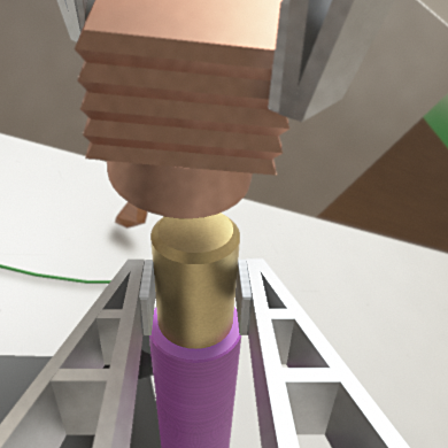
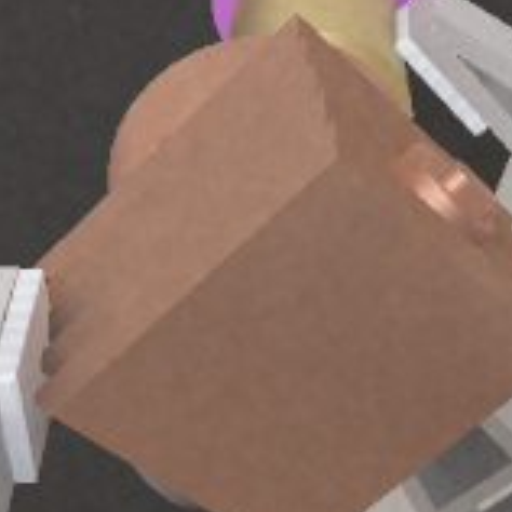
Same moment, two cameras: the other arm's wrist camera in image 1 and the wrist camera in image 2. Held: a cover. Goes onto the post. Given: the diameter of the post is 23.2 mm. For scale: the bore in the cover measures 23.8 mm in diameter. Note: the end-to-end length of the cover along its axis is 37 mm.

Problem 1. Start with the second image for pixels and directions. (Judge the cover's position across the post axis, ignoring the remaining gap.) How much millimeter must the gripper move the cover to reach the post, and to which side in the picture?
6.3 mm to the right
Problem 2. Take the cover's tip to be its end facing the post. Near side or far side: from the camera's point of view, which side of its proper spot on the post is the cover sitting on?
Near side
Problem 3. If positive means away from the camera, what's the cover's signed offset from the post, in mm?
-1.1 mm
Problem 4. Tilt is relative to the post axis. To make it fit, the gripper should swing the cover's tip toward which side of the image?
Right
